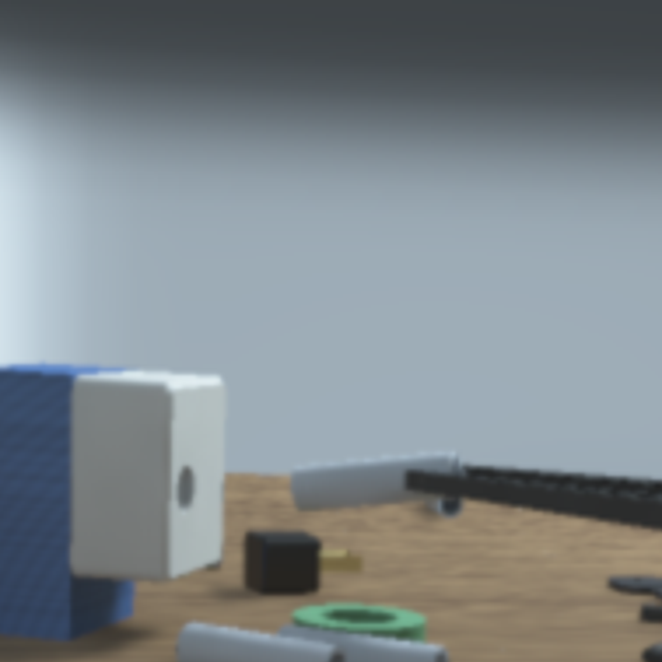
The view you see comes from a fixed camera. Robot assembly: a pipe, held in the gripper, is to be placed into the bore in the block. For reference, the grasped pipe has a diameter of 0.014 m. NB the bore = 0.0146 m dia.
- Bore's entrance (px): (185, 489)
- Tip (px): (299, 489)
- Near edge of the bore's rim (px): (177, 488)
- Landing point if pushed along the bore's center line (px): (187, 480)
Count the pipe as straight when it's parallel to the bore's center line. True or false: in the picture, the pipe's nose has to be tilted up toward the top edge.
True
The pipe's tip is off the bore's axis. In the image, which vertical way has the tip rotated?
Down
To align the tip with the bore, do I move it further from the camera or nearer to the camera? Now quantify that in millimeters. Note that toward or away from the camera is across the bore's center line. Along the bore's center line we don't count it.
Can't tell exactly from this view: somewhere between 12.0 mm nearer and 1.0 mm further. I'd look again from closer, or from another side.
